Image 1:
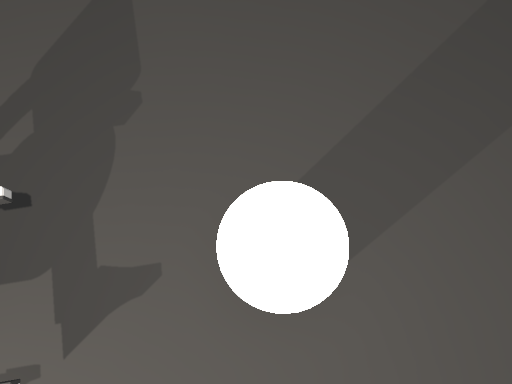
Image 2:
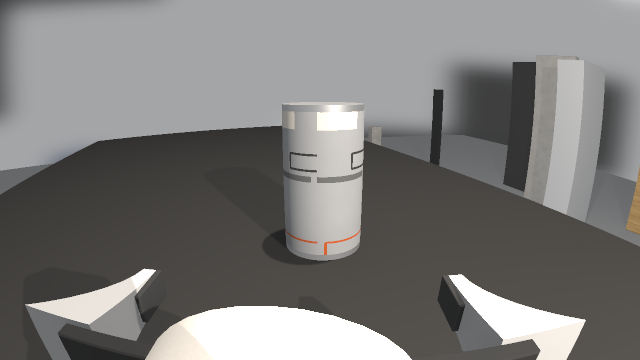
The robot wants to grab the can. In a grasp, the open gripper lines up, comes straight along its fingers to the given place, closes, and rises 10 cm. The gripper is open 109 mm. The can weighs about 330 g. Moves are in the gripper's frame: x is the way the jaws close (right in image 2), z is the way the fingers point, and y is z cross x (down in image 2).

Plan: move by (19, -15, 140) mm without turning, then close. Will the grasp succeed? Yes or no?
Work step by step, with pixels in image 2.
Open fingertips: (265, 165) and (406, 165)
Their height above the table: 76 mm
Way in: clear.
The fingers overlap it by 9 mm from their tips.
They meet a corner or a slope.
That's too steep for friction to hold.
Answer: No

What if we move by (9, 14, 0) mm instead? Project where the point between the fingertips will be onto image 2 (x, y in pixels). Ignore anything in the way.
(320, 320)
